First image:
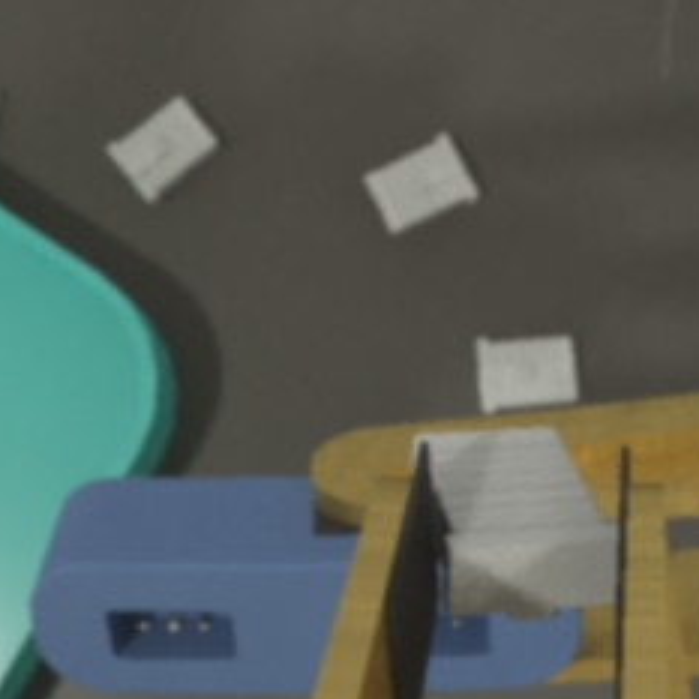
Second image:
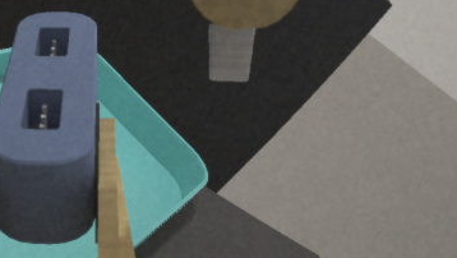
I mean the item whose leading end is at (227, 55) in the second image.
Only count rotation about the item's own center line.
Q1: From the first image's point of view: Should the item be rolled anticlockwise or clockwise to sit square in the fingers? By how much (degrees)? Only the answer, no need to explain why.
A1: Anticlockwise, 6.1°
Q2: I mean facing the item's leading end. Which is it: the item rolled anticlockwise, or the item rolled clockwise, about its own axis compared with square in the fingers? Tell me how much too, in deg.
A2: Anticlockwise, 6.1°
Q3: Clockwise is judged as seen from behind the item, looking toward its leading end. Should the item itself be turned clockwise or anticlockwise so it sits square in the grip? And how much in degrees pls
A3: Anticlockwise, 6.1°
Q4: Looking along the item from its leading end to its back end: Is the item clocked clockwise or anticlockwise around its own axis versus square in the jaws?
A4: Anticlockwise
